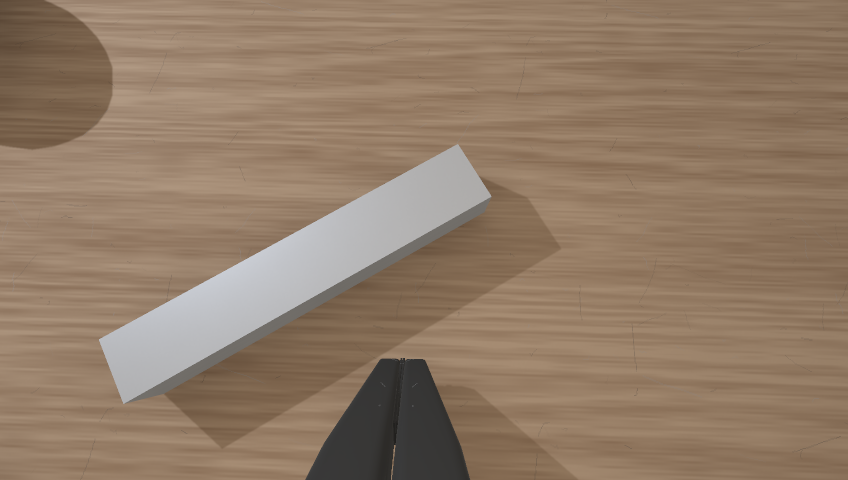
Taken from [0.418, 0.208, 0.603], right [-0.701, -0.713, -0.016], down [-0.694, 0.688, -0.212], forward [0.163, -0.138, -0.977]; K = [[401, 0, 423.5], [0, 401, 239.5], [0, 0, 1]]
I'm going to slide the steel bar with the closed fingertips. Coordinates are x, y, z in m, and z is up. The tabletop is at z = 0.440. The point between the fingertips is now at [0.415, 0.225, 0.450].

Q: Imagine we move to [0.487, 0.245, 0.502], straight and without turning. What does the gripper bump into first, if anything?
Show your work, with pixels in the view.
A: Path of the gripper's tip: [402, 367] to [137, 236]
Height above the table: 0.010 m to 0.062 m
Nothing is in the way.
Answer: Nothing
